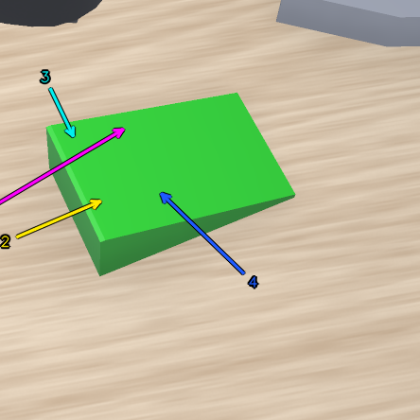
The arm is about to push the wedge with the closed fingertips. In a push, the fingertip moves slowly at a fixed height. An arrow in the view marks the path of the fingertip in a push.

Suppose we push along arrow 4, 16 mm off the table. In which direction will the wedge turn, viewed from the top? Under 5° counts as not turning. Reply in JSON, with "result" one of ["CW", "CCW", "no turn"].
{"result": "no turn"}
